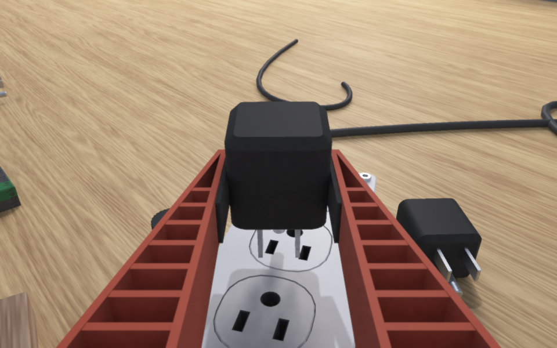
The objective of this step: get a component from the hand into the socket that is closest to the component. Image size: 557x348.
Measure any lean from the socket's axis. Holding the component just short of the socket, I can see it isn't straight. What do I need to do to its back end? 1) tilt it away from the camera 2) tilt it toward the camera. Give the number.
1
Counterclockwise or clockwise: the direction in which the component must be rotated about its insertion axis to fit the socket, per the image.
clockwise
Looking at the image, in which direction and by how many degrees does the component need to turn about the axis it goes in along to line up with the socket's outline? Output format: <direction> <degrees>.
clockwise 14.3
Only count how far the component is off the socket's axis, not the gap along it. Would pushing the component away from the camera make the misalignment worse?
No
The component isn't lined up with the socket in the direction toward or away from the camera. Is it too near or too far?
Too near
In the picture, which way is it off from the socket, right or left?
left
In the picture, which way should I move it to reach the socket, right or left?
right
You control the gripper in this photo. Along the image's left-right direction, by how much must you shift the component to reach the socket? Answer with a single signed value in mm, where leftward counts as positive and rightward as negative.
-4.6 mm
